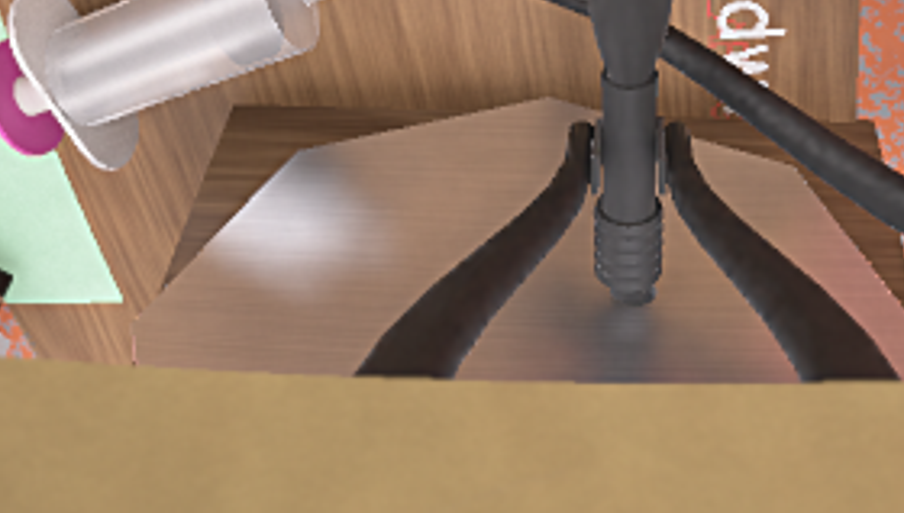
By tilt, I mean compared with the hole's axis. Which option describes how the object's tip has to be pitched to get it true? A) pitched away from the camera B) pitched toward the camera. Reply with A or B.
A

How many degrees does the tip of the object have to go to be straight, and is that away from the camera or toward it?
2°, away from the camera

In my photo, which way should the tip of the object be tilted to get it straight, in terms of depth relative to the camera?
Away from the camera

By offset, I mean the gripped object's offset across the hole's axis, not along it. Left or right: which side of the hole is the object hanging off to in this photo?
left

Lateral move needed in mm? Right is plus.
1 mm

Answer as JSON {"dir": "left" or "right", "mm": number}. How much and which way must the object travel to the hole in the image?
{"dir": "right", "mm": 1}

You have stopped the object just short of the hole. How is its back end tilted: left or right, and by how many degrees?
Left, 2°

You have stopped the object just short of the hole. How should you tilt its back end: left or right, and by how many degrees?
Right, 2°
